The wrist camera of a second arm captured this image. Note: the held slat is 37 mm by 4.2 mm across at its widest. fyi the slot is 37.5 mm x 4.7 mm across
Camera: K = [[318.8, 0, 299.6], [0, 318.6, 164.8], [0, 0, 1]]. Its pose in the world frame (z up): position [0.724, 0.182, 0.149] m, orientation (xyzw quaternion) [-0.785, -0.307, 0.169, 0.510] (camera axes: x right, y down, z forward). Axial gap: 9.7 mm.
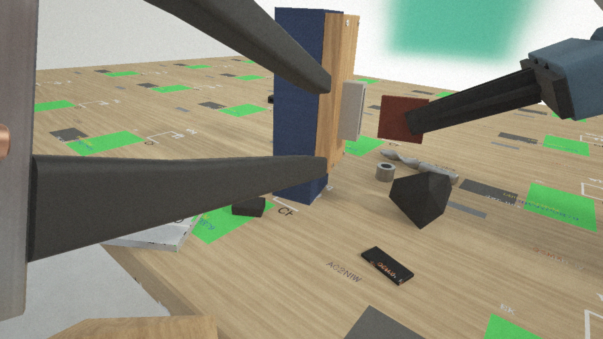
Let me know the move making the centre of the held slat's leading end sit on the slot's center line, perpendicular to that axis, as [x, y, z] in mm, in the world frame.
[8.4, -28.2, 9.2]

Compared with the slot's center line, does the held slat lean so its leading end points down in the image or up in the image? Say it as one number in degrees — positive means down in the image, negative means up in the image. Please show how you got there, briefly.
Leading end at (379, 116)
20 mm back along its center line: (403, 119)
If it were straight, that would be at (403, 120)
The difference has a component of 1.0 px up in the image
At about 1.22 px/mm, that's 1.0 / 1.22 = 0.8 mm
Its rear end leans asin(0.8 / 20) = 2° that way, so its leading end points down in the image
Answer: 2

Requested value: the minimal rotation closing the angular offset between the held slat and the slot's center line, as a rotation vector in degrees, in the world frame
[-1, 2, 1]

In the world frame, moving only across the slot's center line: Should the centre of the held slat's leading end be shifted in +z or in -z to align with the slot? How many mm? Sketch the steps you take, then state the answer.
Move down in the image ≈ -1.1 mm, along [0.07, -0.25, -0.96]
Move away from the camera ≈ -30.8 mm, along [-0.28, 0.92, -0.26]
z: -1.1 × -0.96 + -30.8 × -0.26 = 9.1 mm
Answer: 9.1 mm +z

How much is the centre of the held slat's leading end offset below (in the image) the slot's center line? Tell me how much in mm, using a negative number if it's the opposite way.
1.1

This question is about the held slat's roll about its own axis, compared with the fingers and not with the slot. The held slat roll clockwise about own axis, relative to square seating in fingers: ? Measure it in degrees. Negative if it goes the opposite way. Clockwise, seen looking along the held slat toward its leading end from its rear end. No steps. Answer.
0

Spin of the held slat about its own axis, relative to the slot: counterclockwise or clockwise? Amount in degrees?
0°

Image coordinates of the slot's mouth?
(361, 112)

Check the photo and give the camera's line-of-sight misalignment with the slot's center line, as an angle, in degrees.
78

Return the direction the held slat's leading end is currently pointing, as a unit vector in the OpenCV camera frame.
[-0.91, -0.18, 0.38]

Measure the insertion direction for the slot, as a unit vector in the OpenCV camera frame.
[-0.91, -0.21, 0.36]
